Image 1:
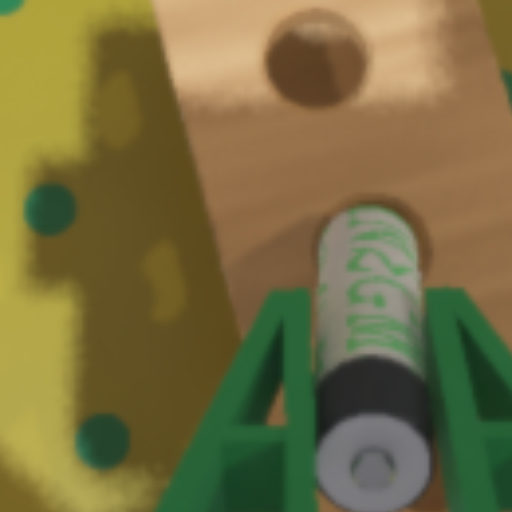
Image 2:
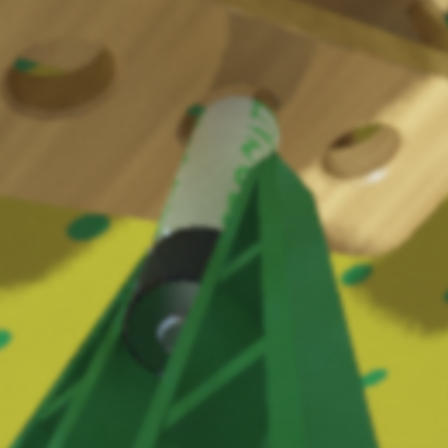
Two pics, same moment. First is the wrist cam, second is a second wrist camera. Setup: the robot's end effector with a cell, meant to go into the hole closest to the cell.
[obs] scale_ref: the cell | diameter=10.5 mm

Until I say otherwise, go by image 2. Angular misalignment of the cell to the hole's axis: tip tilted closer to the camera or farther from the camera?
farther

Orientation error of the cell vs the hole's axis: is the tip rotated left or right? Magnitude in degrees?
right, 13 deg

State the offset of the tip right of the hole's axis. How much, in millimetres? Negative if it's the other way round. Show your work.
Tip at [237, 133], hole at [229, 121]
Gap along the axis ≈ 2.7 mm
Pushed straight in, it lands at [232, 118]
Its miss has a component of 3.7 px right
Scale that way ≈ 8.13 px/mm
Offset = 3.7 / 8.13 = 0.5 mm
Final answer: 0.5
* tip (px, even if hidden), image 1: [367, 249]
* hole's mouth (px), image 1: [372, 251]
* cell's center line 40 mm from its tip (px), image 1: [372, 440]
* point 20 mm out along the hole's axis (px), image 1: [382, 223]
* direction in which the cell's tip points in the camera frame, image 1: [0.02, -0.32, 0.95]
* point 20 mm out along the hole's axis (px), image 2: [268, 245]
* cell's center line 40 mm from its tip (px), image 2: [188, 304]
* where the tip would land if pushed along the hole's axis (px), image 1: [366, 252]

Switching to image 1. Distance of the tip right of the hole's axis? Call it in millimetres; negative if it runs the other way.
-0.6

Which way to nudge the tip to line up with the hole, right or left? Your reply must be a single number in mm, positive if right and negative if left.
0.6

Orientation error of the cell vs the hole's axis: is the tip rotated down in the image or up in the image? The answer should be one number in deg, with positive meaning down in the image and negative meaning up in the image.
-32

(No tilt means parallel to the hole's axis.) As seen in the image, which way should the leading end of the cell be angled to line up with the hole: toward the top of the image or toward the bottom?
bottom
